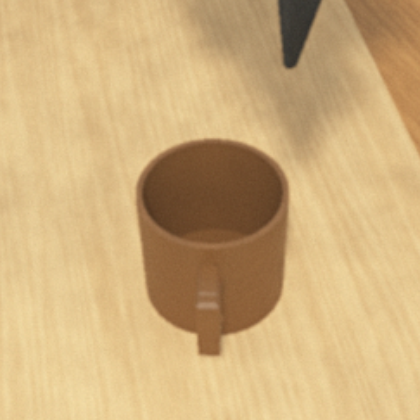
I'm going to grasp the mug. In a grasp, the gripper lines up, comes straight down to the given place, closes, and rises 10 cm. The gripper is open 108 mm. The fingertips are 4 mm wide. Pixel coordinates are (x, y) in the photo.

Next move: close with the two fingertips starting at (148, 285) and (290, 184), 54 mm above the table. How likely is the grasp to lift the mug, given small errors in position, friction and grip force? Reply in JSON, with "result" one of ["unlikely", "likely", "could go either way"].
{"result": "likely"}
